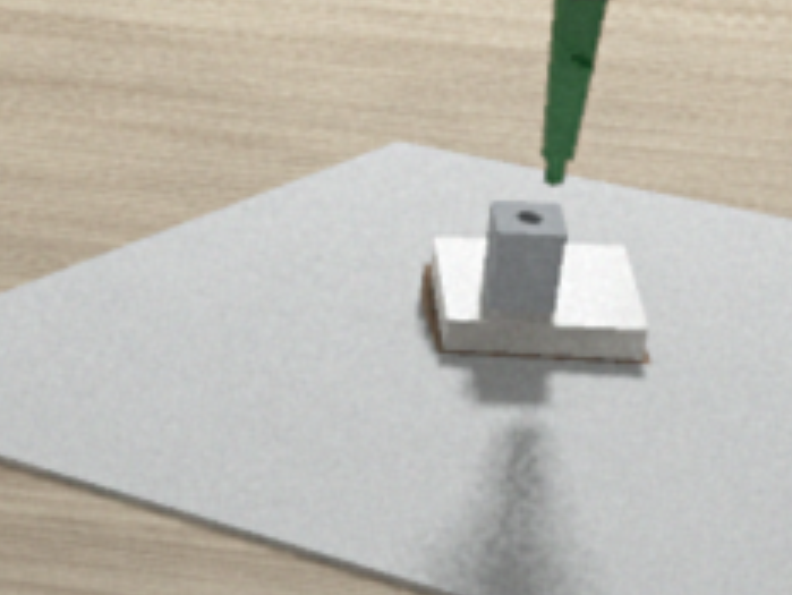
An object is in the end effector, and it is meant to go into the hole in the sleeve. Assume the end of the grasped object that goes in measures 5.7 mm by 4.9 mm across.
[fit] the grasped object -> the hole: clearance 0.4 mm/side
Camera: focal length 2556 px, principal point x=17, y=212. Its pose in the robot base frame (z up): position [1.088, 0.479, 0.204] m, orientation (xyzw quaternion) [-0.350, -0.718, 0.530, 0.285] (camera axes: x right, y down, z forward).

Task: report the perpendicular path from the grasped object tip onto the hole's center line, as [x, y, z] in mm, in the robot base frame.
[2.4, -4.0, 0.0]

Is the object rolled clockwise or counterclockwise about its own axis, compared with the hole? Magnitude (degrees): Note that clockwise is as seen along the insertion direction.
Can't tell exactly from this view: probably between 1 degree counterclockwise and 68 degrees counterclockwise. I'd look again from closer, or from another side.

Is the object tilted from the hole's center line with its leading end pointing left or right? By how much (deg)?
0 degrees

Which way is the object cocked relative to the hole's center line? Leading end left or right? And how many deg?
0 degrees

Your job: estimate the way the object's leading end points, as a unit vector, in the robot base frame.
[-0.19, -0.13, -0.97]

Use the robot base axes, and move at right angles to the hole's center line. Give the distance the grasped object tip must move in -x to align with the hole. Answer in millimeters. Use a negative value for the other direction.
-2.4

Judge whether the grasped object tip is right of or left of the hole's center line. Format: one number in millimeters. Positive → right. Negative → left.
4.6

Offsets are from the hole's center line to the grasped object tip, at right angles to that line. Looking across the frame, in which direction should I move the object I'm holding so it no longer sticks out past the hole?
To the left.

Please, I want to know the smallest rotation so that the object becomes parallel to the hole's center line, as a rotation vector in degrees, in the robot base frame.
[0, 0, 0]
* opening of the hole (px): x=529, y=217
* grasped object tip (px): x=553, y=181
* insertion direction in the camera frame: [-0.03, 0.87, 0.49]
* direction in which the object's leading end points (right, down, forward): [-0.03, 0.87, 0.49]
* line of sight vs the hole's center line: 61 degrees
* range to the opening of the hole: 64.1 cm
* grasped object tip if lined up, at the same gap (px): x=534, y=180
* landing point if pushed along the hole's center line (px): x=548, y=218
